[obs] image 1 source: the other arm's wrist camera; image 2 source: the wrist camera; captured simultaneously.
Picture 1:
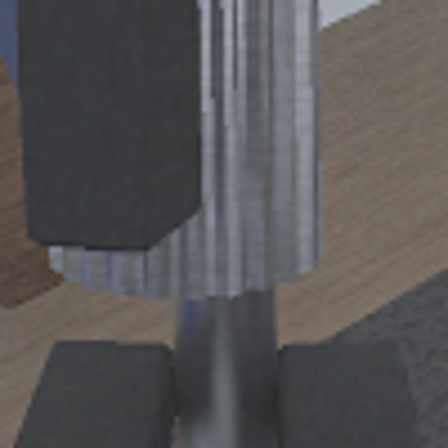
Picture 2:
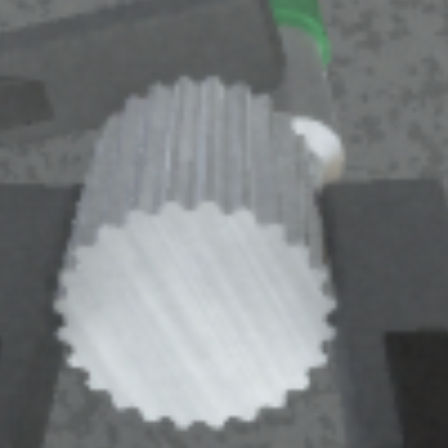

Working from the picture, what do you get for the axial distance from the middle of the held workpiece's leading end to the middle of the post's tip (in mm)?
1
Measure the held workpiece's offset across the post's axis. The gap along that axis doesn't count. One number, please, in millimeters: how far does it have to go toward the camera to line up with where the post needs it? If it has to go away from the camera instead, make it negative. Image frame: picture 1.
-8 mm
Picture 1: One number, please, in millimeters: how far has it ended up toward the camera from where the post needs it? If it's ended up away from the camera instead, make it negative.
+8 mm
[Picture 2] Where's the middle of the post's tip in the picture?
(298, 170)
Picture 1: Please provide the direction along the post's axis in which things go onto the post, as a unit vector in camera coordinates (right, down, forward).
[0.01, 1.00, 0.08]
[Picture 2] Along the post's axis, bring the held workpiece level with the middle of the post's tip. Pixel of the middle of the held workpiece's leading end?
(202, 172)
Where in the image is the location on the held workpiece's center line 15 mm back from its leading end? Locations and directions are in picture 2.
(197, 261)
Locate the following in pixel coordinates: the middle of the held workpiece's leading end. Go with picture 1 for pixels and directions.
(186, 255)
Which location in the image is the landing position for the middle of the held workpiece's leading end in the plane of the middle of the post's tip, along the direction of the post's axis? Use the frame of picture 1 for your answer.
(186, 271)
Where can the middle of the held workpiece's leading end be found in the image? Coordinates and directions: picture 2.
(202, 178)
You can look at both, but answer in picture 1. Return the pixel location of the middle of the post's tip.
(222, 239)
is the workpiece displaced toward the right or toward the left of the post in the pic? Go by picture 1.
toward the left
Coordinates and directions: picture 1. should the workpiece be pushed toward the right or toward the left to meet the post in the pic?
toward the right
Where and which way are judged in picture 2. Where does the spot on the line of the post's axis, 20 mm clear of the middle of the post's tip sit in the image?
(312, 284)
